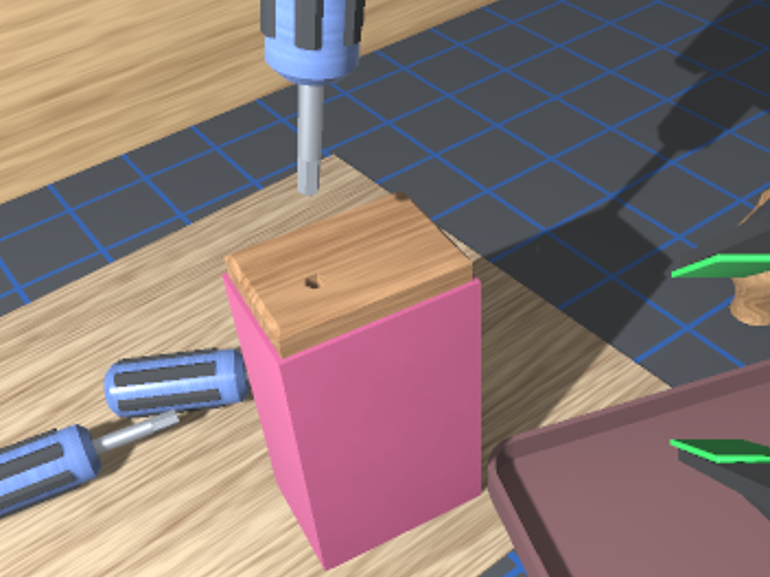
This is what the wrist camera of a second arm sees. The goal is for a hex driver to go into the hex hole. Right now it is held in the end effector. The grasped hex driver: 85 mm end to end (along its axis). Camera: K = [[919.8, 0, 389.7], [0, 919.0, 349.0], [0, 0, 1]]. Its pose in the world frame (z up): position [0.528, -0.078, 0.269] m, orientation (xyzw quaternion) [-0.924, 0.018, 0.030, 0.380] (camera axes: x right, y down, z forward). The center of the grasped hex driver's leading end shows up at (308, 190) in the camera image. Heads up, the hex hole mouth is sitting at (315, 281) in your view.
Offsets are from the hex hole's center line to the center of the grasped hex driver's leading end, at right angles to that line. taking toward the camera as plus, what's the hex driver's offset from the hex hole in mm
-4.3 mm

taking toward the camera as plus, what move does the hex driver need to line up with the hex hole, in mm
+4.3 mm

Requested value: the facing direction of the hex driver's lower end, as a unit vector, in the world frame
[-0.15, -0.07, -0.99]

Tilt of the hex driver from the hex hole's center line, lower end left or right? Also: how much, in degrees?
left, 9.3°

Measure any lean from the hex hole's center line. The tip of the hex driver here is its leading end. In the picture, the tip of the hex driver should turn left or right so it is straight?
right

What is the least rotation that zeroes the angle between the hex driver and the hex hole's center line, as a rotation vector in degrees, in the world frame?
[4, -9, 0]

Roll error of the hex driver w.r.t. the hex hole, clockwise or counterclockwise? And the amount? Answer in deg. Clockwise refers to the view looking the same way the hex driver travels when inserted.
Hard to tell from this view: somewhere between 16.0° clockwise and 21.0° counterclockwise. A closer look or another angle would help.

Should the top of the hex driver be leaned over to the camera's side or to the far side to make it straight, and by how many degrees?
To the camera's side, 2.5 degrees.
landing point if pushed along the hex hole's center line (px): (321, 270)

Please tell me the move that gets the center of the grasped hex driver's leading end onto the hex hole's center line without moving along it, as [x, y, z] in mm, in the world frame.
[-1.3, -4.5, 0.0]
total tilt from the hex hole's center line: 9.7°
